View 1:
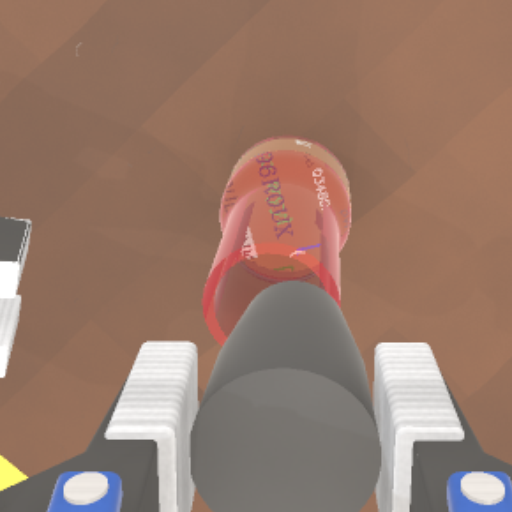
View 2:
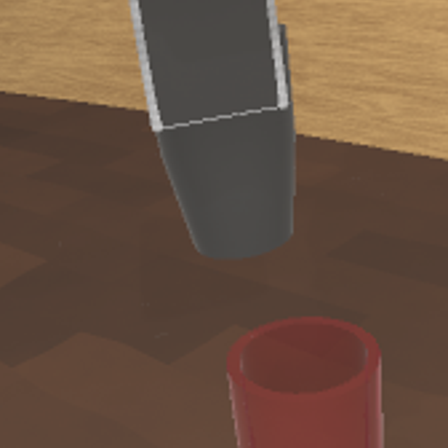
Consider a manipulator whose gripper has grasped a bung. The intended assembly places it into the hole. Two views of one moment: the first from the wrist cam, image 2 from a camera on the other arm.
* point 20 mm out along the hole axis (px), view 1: (264, 353)

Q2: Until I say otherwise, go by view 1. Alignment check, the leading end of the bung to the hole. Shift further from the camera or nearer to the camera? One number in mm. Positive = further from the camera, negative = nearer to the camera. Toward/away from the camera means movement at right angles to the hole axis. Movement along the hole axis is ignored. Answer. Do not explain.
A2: +10.1

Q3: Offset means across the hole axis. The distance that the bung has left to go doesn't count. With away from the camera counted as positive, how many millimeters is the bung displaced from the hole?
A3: -10.1 mm
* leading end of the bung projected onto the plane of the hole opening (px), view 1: (299, 270)
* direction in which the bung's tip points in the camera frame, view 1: [0.03, -0.20, 0.98]
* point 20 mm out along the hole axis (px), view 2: (297, 270)
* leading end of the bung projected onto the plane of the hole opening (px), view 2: (255, 346)

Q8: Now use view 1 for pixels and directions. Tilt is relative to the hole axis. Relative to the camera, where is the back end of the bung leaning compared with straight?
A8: Toward the camera

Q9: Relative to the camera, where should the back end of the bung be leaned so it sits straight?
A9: Away from the camera
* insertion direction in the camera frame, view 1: [0.04, -0.27, 0.96]
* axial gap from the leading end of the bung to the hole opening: 25.7 mm
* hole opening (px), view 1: (271, 306)

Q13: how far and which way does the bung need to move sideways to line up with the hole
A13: 5.4 mm left
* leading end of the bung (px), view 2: (244, 236)
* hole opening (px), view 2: (303, 356)
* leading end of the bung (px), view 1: (294, 328)
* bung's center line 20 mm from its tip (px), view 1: (290, 382)
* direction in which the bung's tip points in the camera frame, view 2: [0.09, 0.89, 0.45]

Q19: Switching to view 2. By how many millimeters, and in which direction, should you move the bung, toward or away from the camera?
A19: 5.6 mm toward the camera
